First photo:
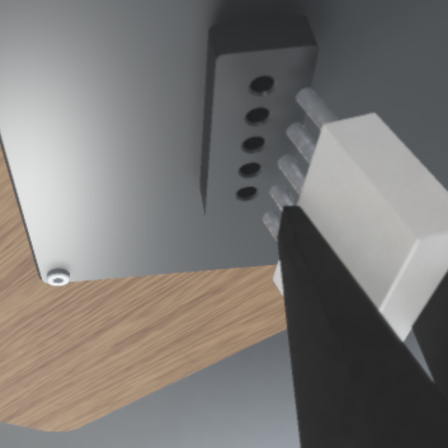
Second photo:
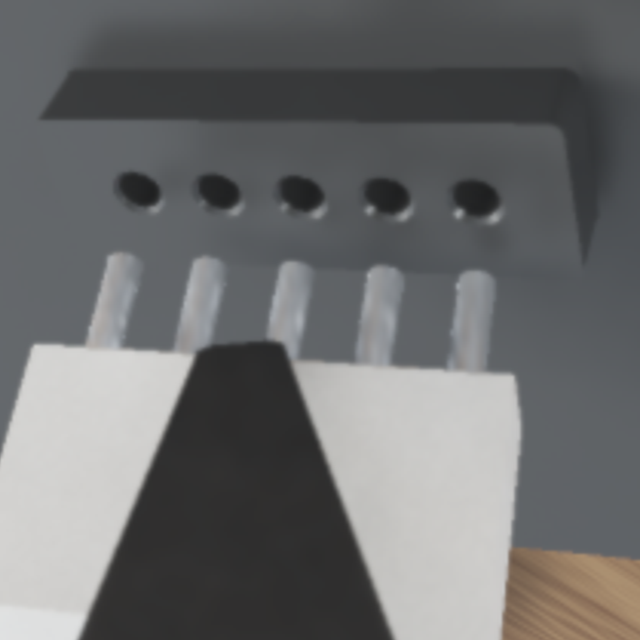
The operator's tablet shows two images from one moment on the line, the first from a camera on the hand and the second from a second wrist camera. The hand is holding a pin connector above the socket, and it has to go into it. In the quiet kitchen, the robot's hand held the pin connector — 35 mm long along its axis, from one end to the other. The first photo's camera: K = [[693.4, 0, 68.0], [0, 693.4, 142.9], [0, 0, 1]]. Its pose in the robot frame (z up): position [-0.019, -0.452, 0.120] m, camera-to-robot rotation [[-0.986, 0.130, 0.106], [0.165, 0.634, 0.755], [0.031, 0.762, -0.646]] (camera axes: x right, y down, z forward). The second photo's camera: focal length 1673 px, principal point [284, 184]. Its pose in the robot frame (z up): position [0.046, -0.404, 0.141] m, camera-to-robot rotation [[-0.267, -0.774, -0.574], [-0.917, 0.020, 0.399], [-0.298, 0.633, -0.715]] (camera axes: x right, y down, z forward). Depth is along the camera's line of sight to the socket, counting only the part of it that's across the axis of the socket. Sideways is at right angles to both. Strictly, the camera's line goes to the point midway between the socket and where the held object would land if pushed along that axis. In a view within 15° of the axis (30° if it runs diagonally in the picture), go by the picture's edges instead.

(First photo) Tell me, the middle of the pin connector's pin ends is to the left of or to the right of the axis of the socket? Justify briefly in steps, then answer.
Leading end at [285, 160], socket at [254, 144]
Gap along the axis ≈ 4.3 mm
Pushed straight in, it lands at [280, 142]
Its miss has a component of 25.4 px to the right
Scale that way ≈ 5.43 px/mm
Offset = 25.4 / 5.43 = 4.7 mm
Answer: right

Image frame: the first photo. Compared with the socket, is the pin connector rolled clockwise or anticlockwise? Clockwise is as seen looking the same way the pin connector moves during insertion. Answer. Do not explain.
clockwise

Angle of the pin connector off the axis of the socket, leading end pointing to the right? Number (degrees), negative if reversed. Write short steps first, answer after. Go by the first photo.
Leading end at [285, 160]
30 mm back along its center line: [380, 290]
If it were straight, that would be at [329, 307]
The difference has a component of 54.0 px to the right
At about 6.7 px/mm, that's 54.0 / 6.7 = 8.1 mm
Its tail end leans asin(8.1 / 30) = 16° that way, so its leading end points to the left
Answer: -16
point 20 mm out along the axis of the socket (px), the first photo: [278, 233]
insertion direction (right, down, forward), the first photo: [-0.03, -0.76, 0.65]
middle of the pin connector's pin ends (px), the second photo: [297, 271]
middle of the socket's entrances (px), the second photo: [300, 197]
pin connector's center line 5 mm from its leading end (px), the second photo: [287, 320]
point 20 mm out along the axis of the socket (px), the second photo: [227, 357]
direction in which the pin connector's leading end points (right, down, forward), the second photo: [0.17, -0.81, 0.56]
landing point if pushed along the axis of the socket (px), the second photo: [311, 239]
